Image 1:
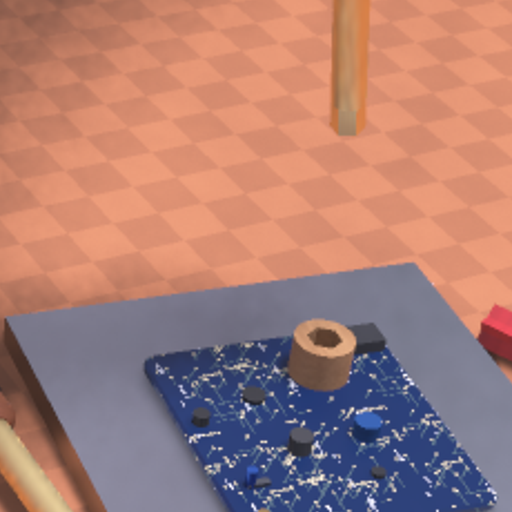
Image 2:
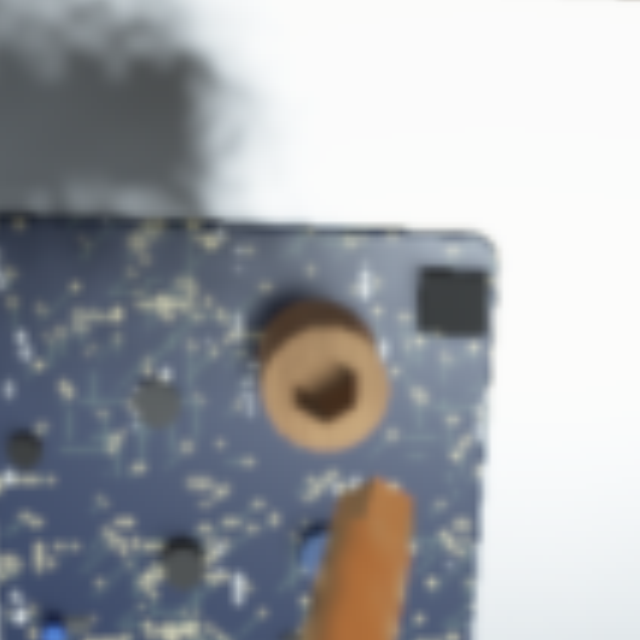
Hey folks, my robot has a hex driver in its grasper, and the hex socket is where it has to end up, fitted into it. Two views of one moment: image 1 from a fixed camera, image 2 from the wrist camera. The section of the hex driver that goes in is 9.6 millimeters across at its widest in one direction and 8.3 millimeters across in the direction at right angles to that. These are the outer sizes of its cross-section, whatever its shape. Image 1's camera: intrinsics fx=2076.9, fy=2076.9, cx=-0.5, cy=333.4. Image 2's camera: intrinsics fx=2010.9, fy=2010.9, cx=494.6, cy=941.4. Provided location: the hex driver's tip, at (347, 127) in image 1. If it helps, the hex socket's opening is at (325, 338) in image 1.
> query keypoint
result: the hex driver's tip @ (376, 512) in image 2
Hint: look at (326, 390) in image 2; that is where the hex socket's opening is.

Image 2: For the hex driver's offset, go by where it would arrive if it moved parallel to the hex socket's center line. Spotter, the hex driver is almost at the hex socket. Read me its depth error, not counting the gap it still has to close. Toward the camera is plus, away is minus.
+9.6 mm
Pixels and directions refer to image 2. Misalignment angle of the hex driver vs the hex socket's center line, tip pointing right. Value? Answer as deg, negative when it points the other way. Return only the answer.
13
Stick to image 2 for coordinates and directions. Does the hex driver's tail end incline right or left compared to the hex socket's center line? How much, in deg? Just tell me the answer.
Left, 13 deg
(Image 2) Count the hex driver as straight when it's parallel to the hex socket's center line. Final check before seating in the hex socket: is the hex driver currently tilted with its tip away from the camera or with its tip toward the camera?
It is tilted with its tip 3° toward the camera.
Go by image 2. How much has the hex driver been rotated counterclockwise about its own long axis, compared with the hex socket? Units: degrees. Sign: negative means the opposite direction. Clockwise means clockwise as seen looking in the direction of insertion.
3
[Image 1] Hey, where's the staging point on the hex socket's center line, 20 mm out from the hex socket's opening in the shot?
(336, 281)
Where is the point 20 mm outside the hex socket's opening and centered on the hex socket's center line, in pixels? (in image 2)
(339, 443)
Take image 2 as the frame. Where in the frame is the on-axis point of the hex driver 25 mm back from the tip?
(349, 632)
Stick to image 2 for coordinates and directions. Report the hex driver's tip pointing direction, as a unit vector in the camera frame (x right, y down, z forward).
[0.07, -0.66, 0.75]
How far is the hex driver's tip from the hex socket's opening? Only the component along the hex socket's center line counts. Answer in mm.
65.1 mm
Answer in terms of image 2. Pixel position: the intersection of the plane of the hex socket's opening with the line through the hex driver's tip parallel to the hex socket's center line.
(325, 321)
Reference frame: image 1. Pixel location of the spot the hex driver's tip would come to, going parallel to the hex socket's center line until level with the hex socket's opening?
(309, 318)
